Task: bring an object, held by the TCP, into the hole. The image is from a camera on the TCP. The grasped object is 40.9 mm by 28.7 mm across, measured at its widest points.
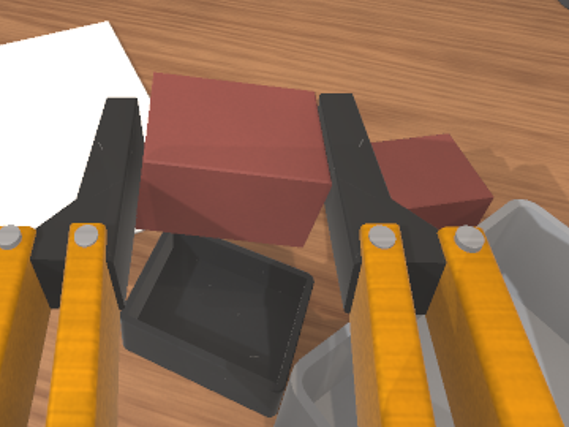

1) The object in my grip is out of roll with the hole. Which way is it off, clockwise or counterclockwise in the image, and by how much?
Counterclockwise, by 21°.
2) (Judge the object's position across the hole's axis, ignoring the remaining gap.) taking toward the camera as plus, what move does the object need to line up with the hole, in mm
+6 mm
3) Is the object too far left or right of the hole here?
left
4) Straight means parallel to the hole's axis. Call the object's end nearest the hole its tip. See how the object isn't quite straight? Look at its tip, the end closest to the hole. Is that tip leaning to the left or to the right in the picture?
Left
